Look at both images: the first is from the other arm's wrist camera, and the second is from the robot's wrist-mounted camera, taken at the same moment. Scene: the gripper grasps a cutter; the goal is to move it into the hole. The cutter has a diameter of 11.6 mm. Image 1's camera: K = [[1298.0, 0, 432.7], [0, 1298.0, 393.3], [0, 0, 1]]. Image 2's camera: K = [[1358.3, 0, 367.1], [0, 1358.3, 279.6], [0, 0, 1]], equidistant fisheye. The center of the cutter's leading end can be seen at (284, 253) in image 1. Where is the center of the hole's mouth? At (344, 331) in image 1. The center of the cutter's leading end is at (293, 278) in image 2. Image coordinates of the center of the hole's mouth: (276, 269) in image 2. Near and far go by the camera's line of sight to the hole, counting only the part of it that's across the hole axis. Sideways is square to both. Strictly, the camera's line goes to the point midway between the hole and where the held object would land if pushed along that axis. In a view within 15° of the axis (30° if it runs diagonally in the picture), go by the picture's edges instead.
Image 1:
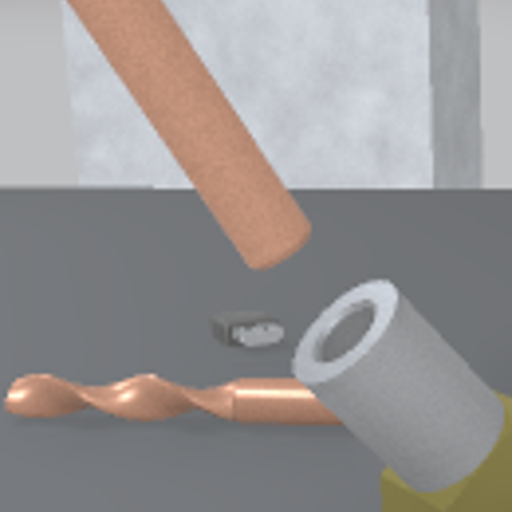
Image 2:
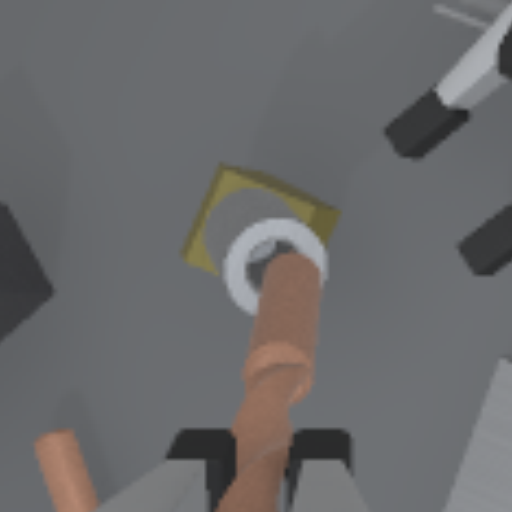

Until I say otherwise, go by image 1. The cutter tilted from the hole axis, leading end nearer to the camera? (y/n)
Yes
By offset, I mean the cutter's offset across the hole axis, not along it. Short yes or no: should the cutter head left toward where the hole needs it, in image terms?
Yes
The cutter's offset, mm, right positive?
2.0 mm
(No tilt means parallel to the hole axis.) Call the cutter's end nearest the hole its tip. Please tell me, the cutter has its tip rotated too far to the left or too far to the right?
Too far to the left.
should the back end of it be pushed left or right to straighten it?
left
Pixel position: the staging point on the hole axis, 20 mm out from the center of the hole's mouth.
(263, 249)
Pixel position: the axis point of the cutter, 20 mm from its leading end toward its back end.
(211, 143)
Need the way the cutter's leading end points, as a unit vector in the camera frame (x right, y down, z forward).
[0.52, 0.79, 0.32]
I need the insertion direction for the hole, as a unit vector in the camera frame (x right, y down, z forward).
[0.60, 0.62, 0.51]
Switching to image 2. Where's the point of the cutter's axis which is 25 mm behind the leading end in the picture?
(286, 323)
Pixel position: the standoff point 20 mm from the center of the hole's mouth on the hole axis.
(296, 296)
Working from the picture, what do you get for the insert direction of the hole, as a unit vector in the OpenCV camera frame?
[-0.26, -0.28, 0.92]
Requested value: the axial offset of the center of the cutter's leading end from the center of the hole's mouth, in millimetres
18.0 mm
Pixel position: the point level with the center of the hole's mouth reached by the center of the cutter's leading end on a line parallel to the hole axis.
(275, 254)
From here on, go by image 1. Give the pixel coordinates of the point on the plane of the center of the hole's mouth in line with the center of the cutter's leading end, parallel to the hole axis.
(357, 327)
